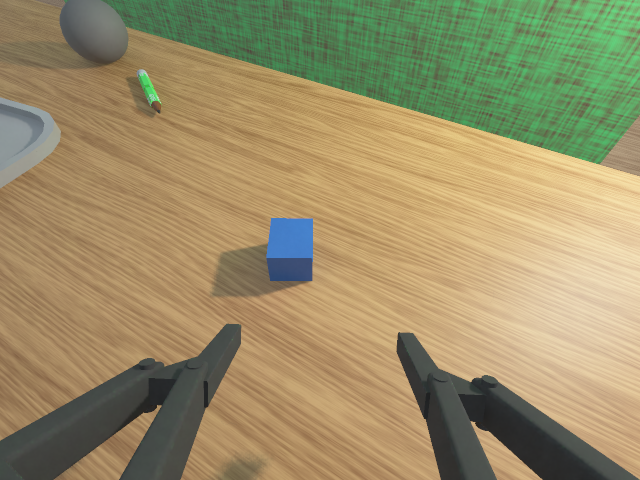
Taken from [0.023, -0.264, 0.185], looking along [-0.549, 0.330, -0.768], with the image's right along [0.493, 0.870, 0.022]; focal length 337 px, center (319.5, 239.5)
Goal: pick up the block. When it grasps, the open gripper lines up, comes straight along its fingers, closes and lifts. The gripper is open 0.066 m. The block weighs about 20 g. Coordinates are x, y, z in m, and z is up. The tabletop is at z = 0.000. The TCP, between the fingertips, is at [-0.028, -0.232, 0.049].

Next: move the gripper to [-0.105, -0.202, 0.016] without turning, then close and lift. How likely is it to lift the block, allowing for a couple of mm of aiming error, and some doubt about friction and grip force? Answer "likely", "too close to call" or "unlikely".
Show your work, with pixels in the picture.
Open fingertips: [249, 236] and [350, 241]
Their height above the table: 0.016 m
Way in: clear.
The fingers overlap it by 0.020 m from their tips.
Width at the pads: 0.026 m
Once gripped, the pads press on it head-on.
Weight: about 20 g
Center of mass: [291, 249]
The pads can hold that.
Answer: likely
